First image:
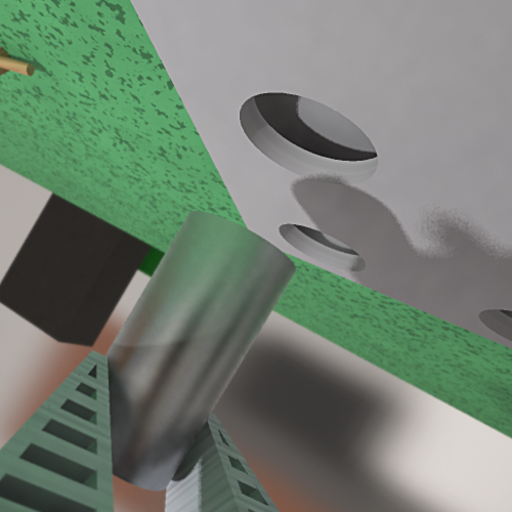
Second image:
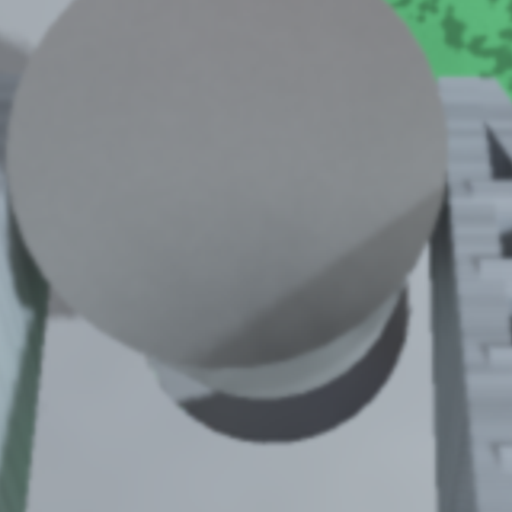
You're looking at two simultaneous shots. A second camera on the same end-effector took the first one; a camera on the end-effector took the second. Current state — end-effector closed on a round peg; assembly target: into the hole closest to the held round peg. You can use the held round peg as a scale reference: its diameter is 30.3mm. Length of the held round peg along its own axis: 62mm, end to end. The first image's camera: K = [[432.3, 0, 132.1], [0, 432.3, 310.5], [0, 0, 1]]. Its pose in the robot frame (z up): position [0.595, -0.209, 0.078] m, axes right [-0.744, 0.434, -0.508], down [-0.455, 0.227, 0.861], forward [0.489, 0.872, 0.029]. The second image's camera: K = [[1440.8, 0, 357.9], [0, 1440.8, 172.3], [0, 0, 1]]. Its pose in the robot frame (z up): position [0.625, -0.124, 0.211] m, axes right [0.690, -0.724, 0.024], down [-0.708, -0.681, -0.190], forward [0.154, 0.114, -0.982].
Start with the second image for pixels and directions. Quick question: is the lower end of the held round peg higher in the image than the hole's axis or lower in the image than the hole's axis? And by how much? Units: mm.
2 mm higher

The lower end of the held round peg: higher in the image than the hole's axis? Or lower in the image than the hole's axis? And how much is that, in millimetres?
2 mm higher

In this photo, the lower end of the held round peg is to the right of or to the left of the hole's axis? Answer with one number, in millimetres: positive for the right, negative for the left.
0

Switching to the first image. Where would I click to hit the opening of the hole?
(303, 143)

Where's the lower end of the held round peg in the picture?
(240, 243)

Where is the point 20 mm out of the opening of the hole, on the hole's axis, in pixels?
(262, 213)

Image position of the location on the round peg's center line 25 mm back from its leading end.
(190, 328)

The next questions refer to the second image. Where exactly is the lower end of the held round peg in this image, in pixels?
(264, 260)

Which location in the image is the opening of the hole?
(273, 304)

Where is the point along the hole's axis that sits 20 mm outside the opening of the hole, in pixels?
(267, 286)

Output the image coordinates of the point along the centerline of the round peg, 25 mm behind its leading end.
(253, 226)

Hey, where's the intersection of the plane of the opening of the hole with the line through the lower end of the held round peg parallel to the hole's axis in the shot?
(273, 289)

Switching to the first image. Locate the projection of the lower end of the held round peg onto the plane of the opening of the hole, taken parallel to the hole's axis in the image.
(299, 144)
